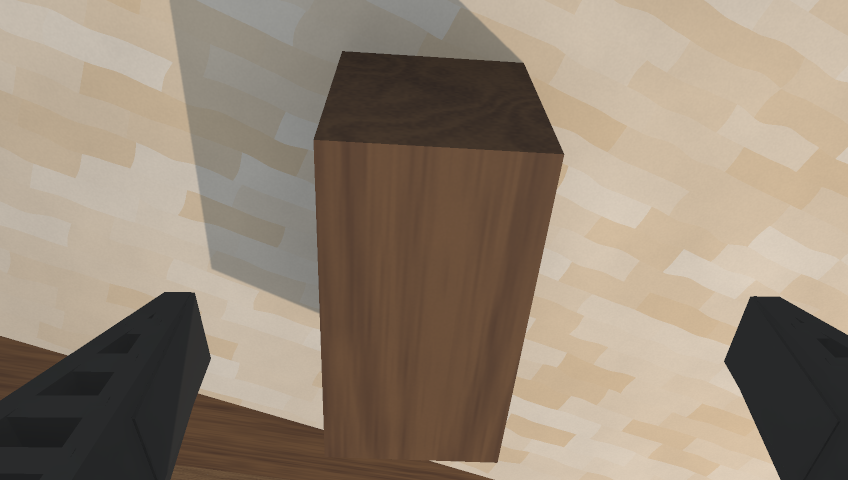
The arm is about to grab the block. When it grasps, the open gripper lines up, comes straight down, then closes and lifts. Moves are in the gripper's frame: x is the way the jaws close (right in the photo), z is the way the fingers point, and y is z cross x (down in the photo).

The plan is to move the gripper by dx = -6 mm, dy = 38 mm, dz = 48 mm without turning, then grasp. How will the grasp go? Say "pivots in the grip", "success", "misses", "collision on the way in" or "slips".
success

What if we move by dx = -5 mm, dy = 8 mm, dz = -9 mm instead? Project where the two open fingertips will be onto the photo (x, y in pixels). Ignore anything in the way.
(164, 402) and (715, 404)

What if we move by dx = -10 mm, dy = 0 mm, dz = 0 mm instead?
(145, 326) and (679, 329)

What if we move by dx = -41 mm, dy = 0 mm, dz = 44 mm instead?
(73, 192) and (471, 196)

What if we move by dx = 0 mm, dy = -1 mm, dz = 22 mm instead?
(234, 247) and (689, 251)
